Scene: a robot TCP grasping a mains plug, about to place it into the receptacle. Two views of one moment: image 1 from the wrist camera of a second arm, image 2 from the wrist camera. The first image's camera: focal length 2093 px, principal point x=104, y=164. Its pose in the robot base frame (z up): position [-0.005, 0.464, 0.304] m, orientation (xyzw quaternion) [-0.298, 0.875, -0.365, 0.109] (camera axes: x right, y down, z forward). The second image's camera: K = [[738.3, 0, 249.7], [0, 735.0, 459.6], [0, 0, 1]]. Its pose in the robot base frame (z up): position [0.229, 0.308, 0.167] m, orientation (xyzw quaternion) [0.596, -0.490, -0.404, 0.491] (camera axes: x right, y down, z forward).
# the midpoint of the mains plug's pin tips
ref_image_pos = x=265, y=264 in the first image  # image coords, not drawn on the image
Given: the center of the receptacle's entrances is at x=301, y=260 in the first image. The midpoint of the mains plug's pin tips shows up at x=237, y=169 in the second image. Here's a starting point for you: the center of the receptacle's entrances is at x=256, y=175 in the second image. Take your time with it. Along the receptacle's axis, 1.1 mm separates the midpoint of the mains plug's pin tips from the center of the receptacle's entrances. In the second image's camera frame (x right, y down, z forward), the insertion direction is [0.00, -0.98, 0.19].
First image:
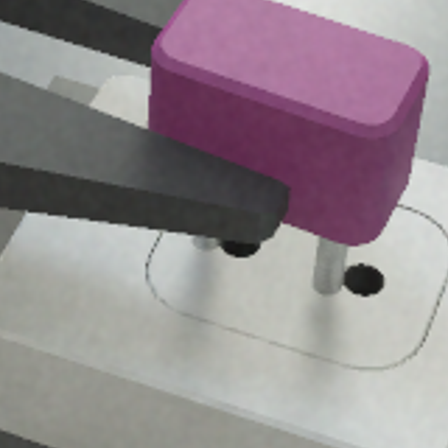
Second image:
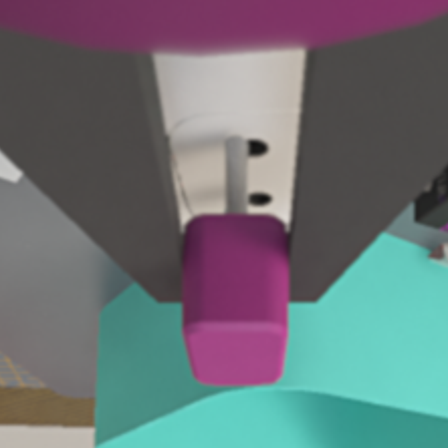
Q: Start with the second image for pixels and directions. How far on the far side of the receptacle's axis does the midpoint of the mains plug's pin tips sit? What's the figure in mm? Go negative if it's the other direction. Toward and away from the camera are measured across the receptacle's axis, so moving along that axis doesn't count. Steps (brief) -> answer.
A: The second image: tip at x=237, y=169, receptacle at x=256, y=175
The first image: tip at x=265, y=264, receptacle at x=301, y=260
Let g be the gap along the axis, d the offset away from the second image's camera, and s the offset to the right in the second image
s ≈ -4.0 mm
In the second image it looks -1.2 mm out along the axis: 0.85 g + 0.53 d + 0.01 s = -1.2
In the first image it looks -5.0 mm across the axis (right is positive): 0.96 d + 0.29 s = -5.0
Solving: g = 1.1 mm, d = -4.0 mm
=> -4.0
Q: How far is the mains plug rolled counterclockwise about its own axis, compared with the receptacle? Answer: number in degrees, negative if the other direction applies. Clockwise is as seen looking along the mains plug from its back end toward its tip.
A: -4
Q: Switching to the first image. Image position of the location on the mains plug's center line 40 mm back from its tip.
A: x=290, y=60
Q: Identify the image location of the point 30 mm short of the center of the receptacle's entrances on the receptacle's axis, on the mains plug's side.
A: x=321, y=112
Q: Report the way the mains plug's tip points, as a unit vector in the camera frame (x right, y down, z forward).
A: [-0.03, 0.70, 0.71]
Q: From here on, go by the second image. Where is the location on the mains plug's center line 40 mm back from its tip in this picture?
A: x=236, y=353
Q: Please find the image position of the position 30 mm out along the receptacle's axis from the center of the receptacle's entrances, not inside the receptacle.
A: x=256, y=308
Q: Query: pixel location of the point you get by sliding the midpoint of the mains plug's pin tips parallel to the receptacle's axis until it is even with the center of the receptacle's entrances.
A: x=237, y=164
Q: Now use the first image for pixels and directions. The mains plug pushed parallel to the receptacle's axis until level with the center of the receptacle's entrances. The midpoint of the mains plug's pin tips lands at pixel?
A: x=265, y=269
